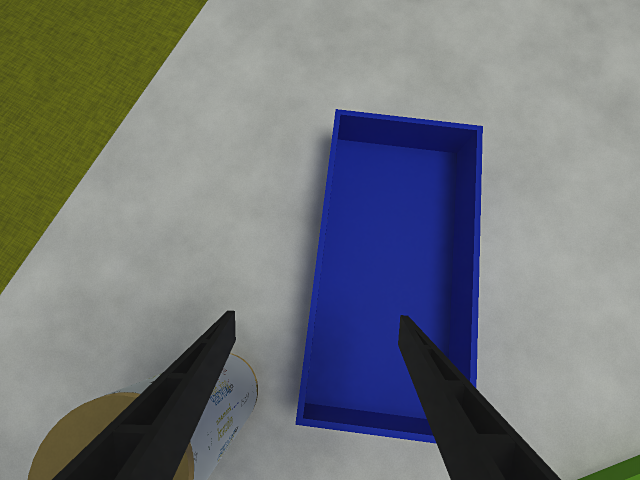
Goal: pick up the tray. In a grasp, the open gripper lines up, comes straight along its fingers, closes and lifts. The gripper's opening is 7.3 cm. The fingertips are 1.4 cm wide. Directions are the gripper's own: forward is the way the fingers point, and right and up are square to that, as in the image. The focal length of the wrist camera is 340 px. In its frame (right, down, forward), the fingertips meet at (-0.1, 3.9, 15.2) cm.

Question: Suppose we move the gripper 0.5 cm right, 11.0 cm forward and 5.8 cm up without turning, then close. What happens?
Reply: It's held firmly, and lifts cleanly.

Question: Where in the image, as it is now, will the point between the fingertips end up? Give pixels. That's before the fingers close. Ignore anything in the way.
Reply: (328, 182)

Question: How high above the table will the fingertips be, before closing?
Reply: 2.9 cm

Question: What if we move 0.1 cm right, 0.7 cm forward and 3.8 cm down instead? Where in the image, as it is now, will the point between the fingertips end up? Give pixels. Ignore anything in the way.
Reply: (318, 391)

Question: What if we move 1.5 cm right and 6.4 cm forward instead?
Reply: (343, 280)
